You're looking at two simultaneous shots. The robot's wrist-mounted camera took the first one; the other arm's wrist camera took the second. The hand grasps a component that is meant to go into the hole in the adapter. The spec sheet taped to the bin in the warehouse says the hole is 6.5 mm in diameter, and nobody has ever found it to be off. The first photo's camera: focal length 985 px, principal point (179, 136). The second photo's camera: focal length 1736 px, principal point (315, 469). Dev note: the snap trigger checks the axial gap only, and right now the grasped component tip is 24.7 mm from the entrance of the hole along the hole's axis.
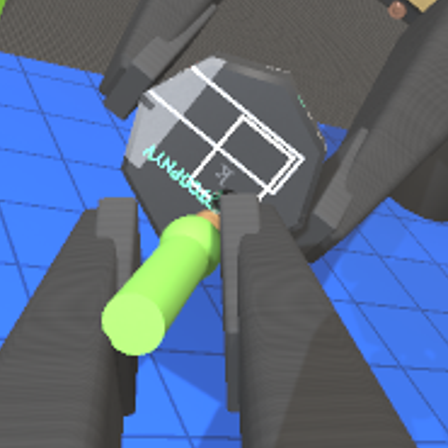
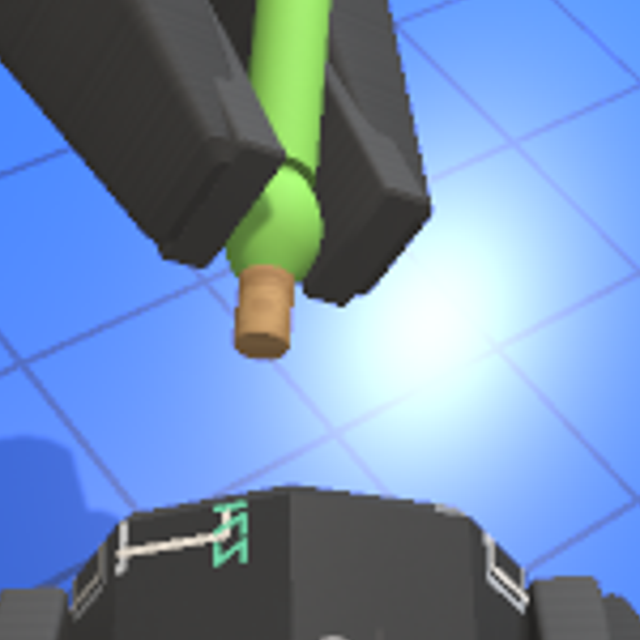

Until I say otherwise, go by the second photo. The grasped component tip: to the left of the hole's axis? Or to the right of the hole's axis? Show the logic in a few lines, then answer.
Tip at (260, 346), hole at (235, 586)
Gap along the axis ≈ 24.7 mm
Pushed straight in, it lands at (261, 583)
Its miss has a component of 26.0 px to the right
Scale that way ≈ 10.68 px/mm
Offset = 26.0 / 10.68 = 2.4 mm
Final answer: Right

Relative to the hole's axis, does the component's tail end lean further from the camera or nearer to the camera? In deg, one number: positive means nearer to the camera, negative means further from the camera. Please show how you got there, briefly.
Tip at (260, 346)
30 mm back along its center line: (283, 104)
If it were straight, that would be at (260, 92)
The difference has a component of 10.9 px further from the camera
At about 5.47 px/mm, that's 10.9 / 5.47 = 2.0 mm
Its tail end leans asin(2.0 / 30) = 4° that way, so its tip points nearer to the camera
Final answer: -4

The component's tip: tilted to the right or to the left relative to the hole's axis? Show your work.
Tip at (260, 346)
30 mm back along its center line: (283, 104)
If it were straight, that would be at (260, 92)
The difference has a component of 23.5 px to the right
At about 9.42 px/mm, that's 23.5 / 9.42 = 2.5 mm
Its tail end leans asin(2.5 / 30) = 5° that way, so its tip points to the left
Final answer: Left
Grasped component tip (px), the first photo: (207, 226)
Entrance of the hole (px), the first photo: (226, 205)
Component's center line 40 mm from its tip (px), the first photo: (149, 302)
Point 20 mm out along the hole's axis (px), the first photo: (218, 231)
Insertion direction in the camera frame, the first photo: [0.12, -0.16, 0.98]
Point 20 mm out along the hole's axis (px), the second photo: (236, 392)
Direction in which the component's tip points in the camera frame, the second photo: [-0.07, 0.89, -0.45]
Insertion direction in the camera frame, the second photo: [0.01, 0.92, -0.38]
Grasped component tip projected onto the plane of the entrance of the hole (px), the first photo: (218, 195)
